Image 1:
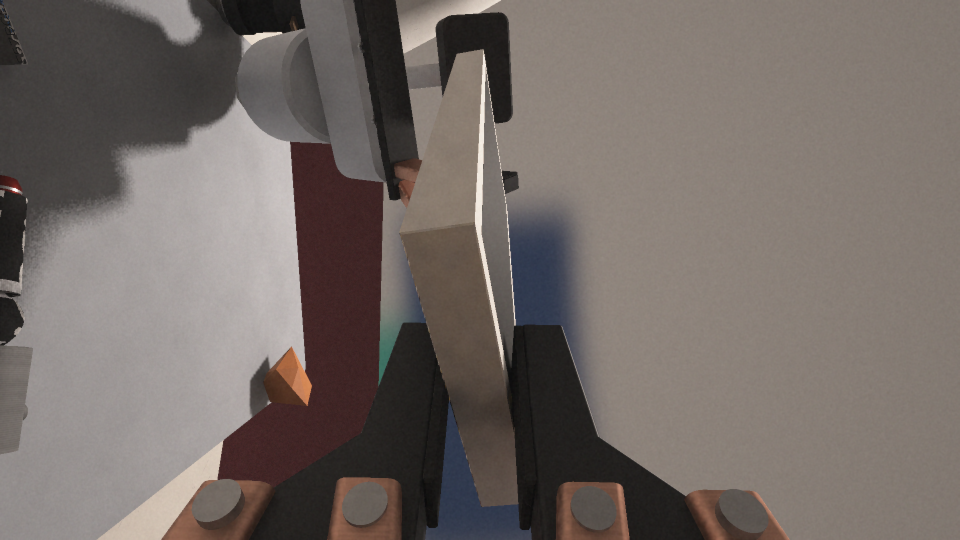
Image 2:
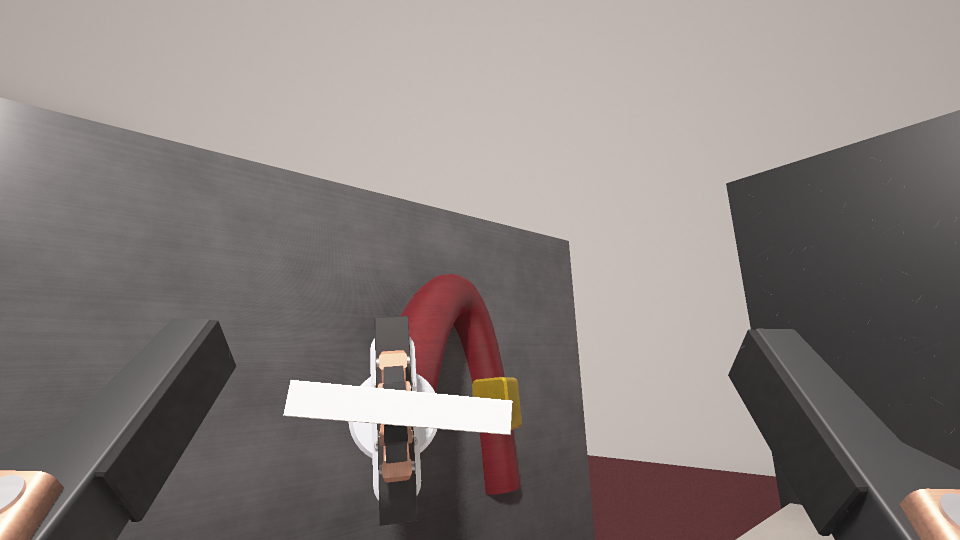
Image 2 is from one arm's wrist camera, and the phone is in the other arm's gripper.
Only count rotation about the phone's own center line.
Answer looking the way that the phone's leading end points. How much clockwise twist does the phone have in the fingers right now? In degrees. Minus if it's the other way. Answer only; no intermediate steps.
-9.9

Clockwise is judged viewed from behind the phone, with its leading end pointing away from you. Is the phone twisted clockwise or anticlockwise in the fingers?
Anticlockwise

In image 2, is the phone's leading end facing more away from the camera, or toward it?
Toward
